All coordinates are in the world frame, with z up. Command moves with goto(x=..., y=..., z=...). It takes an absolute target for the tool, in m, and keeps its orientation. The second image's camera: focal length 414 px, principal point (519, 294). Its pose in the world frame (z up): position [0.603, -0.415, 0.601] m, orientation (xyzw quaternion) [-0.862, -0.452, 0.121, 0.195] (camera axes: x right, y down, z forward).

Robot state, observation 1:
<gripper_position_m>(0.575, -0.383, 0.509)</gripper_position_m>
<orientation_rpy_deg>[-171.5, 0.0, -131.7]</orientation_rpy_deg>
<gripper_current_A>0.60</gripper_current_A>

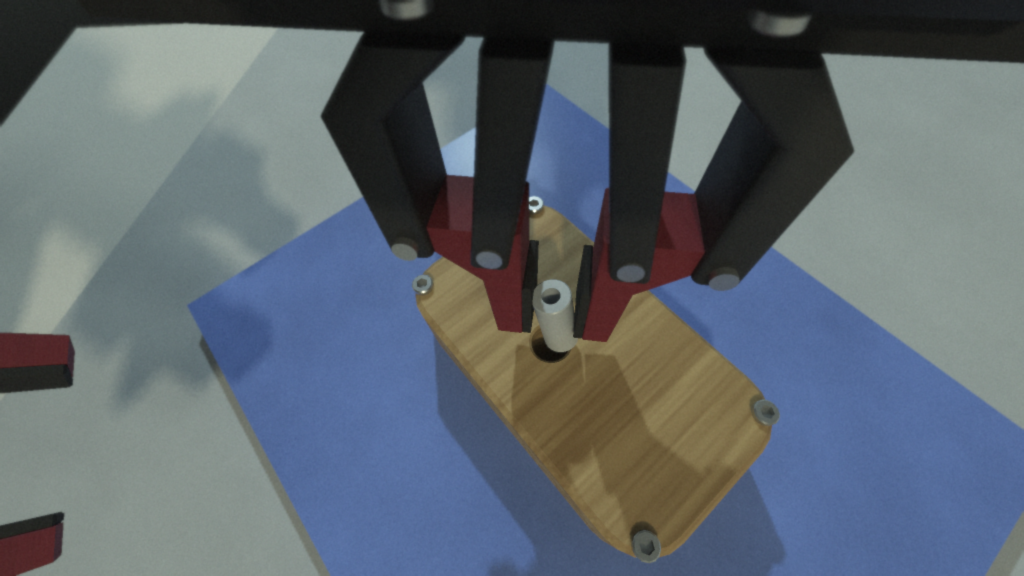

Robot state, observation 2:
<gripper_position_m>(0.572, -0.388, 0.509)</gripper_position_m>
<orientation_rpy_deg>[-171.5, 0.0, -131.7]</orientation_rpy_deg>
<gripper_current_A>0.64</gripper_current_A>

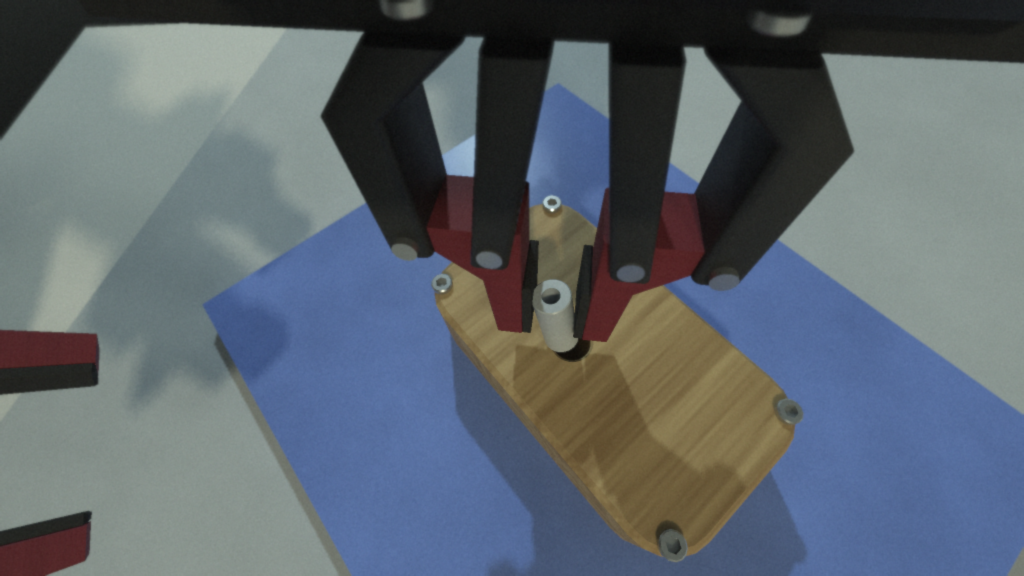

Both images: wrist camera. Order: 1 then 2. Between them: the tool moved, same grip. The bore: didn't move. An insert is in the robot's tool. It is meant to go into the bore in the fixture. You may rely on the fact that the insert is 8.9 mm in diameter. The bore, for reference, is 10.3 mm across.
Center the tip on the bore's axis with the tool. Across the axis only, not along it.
goto(x=0.574, y=-0.386, z=0.509)
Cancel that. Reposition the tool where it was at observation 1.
goto(x=0.575, y=-0.383, z=0.509)
